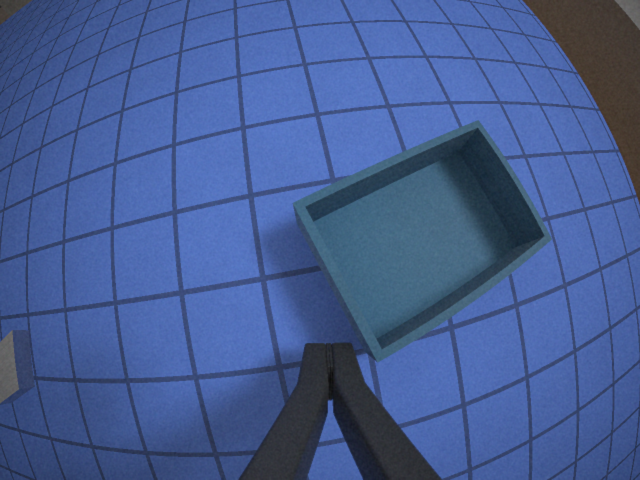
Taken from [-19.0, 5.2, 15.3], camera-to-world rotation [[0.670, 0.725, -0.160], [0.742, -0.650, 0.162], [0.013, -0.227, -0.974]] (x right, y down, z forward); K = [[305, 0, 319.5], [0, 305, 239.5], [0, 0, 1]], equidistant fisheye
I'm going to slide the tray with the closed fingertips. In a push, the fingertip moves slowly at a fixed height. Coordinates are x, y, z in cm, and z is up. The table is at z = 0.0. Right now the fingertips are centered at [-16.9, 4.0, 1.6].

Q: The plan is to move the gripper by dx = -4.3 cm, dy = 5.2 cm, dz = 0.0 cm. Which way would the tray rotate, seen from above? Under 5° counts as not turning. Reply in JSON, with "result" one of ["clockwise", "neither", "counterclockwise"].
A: {"result": "clockwise"}
